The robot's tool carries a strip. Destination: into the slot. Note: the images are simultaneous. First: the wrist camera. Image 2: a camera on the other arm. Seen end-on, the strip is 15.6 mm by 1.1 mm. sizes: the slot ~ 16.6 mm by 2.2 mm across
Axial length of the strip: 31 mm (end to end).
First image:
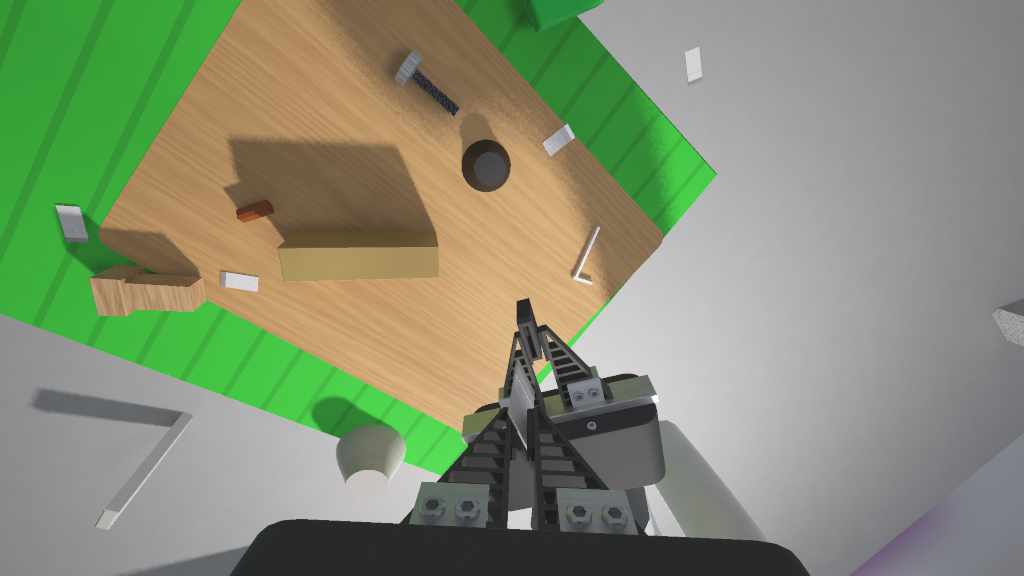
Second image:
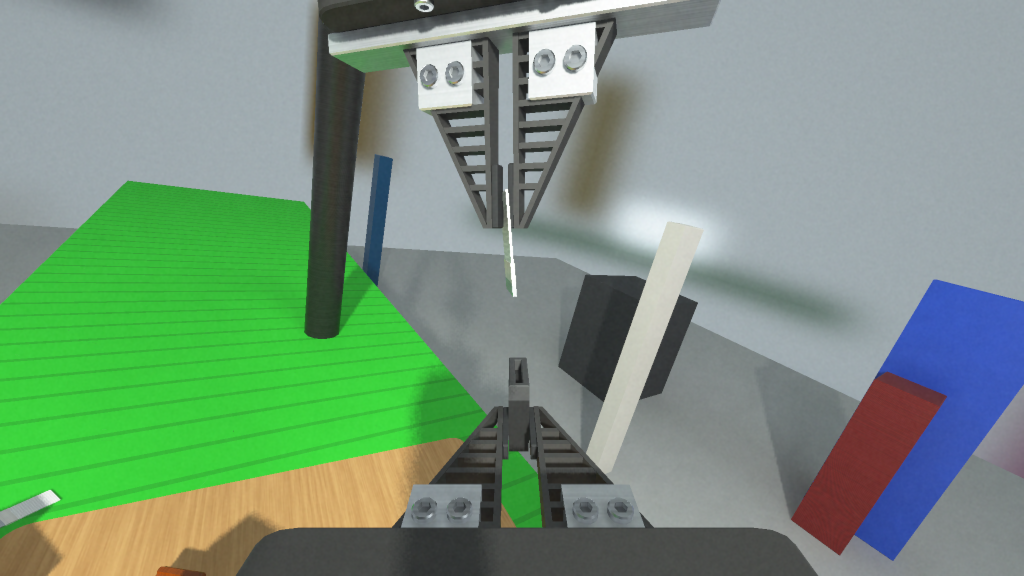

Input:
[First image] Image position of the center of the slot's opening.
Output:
(530, 342)

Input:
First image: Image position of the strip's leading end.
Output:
(525, 376)

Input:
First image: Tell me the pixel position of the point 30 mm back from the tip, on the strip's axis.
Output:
(519, 430)

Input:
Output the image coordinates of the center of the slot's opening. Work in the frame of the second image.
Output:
(518, 370)

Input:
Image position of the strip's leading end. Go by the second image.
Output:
(511, 292)

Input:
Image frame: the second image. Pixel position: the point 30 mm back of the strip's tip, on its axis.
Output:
(503, 195)

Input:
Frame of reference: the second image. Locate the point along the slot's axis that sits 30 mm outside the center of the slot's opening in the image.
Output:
(519, 283)

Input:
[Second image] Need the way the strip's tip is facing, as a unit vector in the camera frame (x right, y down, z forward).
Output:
[0.08, 0.98, 0.19]

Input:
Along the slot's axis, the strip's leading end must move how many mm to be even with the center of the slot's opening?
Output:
27 mm

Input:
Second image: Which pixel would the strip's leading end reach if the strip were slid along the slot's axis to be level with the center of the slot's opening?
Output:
(511, 368)

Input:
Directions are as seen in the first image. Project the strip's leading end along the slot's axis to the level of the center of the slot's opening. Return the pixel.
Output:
(523, 340)

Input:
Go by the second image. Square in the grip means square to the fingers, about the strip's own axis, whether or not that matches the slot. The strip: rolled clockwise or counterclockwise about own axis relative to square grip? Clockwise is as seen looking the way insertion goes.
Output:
Counterclockwise

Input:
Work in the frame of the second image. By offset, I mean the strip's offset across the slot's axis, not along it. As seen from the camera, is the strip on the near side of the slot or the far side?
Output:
far

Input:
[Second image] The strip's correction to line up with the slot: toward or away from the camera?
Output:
Toward

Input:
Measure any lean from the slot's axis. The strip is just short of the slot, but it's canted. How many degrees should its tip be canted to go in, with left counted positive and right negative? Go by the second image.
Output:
+4°

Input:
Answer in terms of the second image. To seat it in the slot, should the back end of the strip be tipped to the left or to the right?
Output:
right

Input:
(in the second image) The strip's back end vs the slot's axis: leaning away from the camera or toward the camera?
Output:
Away

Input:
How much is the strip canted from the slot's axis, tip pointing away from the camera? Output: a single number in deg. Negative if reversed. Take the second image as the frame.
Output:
-5

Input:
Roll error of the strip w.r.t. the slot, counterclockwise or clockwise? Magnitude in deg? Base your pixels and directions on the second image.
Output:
Counterclockwise, 8 degrees

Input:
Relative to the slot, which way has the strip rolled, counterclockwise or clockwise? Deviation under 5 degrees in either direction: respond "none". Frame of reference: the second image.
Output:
Counterclockwise

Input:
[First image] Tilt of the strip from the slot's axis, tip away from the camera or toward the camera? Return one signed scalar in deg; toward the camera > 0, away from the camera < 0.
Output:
-4

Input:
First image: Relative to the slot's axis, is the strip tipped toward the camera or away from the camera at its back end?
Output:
Toward

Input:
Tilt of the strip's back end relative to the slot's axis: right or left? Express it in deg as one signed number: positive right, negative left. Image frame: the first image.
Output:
-5

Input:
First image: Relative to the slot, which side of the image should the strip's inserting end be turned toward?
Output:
Left
